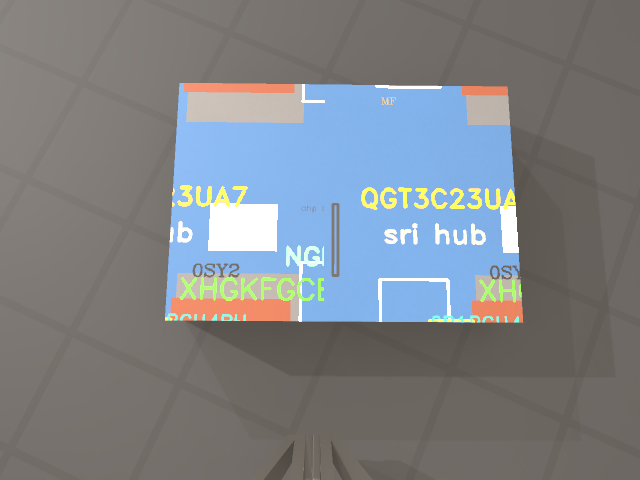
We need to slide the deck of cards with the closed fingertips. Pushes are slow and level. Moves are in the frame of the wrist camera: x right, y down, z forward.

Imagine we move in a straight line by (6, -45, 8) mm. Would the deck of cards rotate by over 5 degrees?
No

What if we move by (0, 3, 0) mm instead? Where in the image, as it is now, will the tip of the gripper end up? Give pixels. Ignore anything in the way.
(312, 455)

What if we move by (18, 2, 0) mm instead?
(386, 449)
